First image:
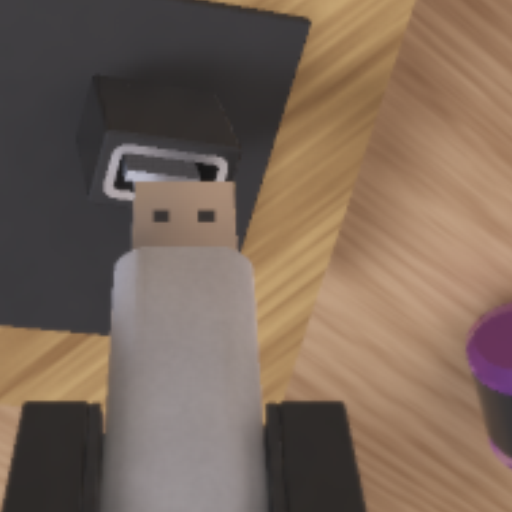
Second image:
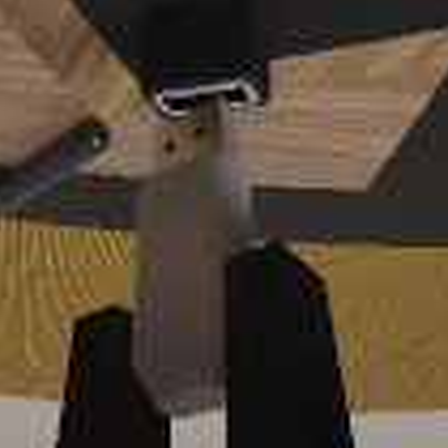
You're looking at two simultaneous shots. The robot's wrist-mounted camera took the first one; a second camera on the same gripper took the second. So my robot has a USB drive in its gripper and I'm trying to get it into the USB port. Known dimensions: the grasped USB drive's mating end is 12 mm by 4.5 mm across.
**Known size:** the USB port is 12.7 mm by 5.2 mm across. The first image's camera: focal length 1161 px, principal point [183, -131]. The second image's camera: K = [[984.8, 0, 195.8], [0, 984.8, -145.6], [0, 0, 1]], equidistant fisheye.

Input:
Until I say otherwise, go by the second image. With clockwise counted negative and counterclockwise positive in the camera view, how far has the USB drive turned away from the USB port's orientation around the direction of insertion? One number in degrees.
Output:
+16°

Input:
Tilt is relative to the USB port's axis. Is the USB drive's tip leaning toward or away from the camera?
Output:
It's leaning away from the camera.

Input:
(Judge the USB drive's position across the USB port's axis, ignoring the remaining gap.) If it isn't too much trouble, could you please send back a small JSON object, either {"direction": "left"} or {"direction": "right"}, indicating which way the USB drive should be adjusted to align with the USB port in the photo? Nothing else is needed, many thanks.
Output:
{"direction": "right"}
